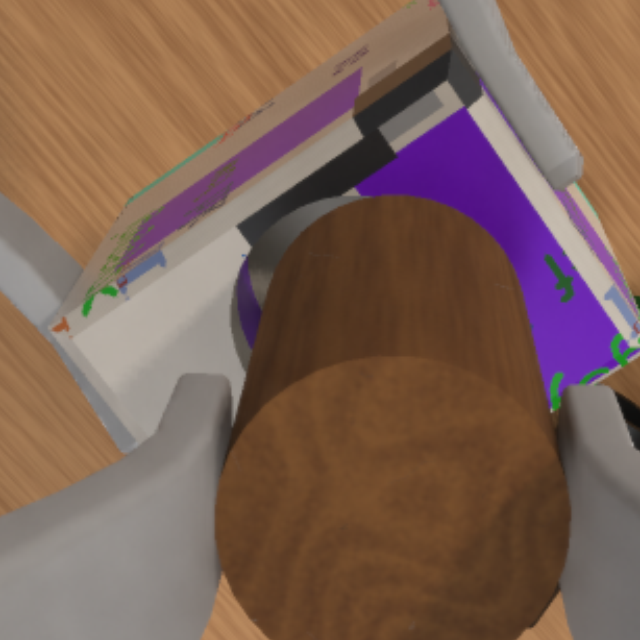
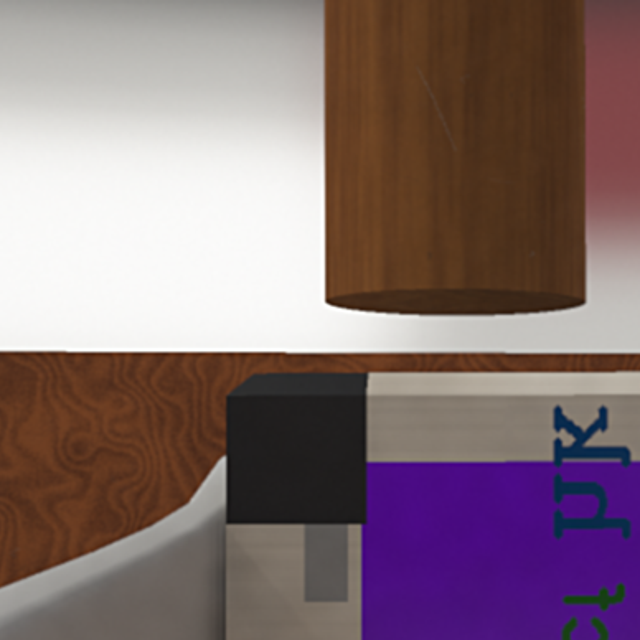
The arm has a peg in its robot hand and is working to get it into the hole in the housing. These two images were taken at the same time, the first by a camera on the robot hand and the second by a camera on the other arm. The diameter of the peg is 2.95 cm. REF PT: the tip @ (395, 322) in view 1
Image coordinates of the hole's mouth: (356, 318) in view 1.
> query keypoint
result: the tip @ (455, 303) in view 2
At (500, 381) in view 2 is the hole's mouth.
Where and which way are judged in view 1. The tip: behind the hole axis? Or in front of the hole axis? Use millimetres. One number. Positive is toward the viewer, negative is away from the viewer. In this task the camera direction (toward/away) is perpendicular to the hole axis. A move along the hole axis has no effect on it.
+2.4
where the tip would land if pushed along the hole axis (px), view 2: (455, 381)
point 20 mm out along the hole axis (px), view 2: (499, 203)
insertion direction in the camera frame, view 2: [0.00, 1.00, -0.03]
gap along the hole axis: 8.9 mm
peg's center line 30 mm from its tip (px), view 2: (455, 39)
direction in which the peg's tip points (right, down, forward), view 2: [0.00, 1.00, -0.03]
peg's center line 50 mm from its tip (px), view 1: (393, 491)
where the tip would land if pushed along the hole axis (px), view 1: (395, 300)
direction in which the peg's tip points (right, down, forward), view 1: [-0.01, -0.31, 0.95]
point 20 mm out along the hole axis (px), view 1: (352, 372)
